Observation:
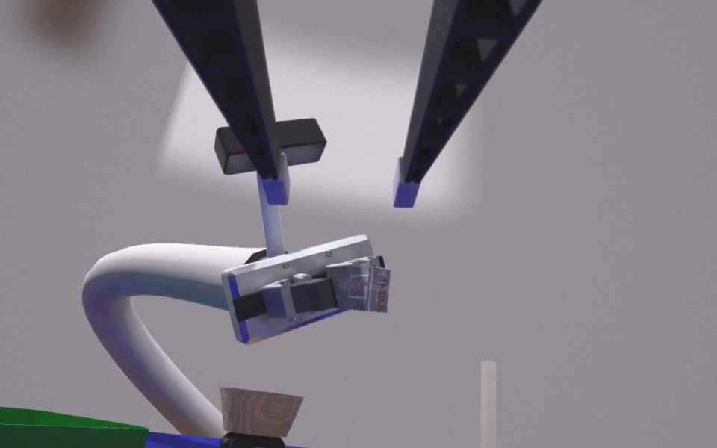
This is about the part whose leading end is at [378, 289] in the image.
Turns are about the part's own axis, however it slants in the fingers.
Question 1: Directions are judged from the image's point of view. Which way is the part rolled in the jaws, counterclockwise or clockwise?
Clockwise

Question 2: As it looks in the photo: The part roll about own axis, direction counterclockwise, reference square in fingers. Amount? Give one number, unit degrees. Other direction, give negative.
-22

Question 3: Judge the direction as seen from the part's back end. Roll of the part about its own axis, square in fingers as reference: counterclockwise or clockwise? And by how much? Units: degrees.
Counterclockwise, 22 deg

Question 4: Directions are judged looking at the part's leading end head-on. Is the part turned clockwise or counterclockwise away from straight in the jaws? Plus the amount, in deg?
Clockwise, 22 deg
